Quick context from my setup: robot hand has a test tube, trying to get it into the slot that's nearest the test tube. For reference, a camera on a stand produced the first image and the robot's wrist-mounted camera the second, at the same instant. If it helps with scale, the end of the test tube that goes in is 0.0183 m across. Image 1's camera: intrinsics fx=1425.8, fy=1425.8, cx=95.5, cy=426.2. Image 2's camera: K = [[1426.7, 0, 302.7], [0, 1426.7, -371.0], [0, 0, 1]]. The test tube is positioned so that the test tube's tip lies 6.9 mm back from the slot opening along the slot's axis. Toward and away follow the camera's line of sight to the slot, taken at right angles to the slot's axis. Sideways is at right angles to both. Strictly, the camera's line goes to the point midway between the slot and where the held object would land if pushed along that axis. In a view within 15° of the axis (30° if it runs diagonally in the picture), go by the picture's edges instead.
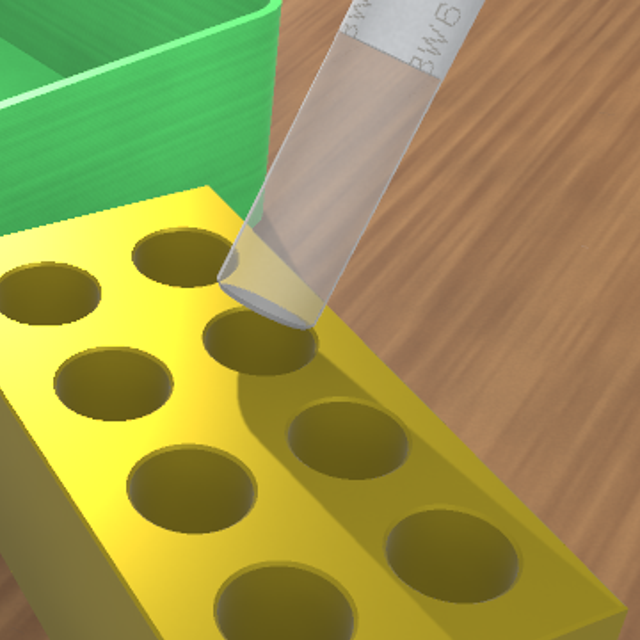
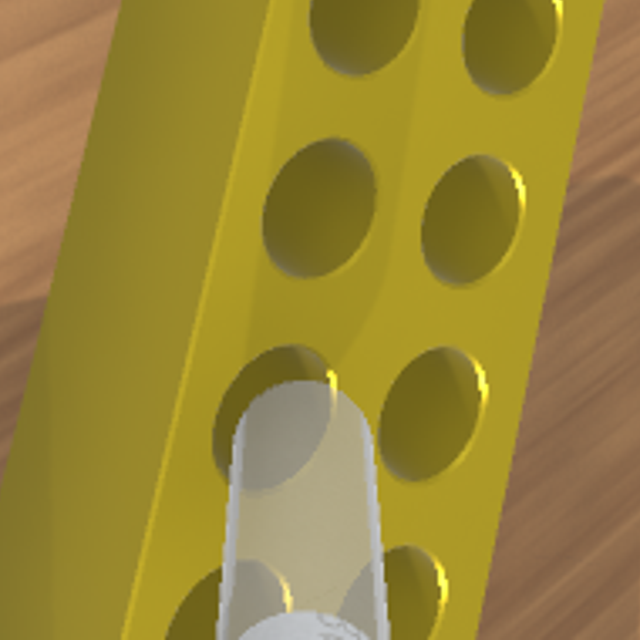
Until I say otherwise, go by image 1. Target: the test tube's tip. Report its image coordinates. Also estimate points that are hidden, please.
(263, 306)
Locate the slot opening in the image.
(260, 339)
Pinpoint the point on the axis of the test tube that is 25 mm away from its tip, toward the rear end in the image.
(332, 170)
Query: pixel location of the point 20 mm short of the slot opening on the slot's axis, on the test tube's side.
(269, 241)
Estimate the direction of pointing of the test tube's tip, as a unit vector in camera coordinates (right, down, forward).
[-0.42, 0.86, 0.29]
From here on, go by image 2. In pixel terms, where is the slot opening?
(276, 419)
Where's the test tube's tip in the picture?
(303, 445)
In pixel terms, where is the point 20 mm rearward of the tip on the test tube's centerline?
(303, 543)
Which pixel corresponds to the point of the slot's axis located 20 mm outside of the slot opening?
(360, 496)
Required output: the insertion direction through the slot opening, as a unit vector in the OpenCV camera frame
[-0.54, -0.01, 0.84]
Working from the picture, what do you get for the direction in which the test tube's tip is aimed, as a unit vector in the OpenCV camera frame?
[0.00, 0.00, 1.00]
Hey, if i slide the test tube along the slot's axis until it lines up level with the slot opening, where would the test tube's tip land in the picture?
(275, 420)
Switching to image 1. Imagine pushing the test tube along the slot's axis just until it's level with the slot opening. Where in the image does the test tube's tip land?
(260, 339)
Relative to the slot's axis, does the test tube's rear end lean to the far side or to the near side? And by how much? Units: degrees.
25.2° to the far side
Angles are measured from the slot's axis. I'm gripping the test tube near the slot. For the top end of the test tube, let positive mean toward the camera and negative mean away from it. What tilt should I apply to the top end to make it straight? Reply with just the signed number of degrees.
25.2
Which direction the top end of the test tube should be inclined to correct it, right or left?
It should be inclined to the left.
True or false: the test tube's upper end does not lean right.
false
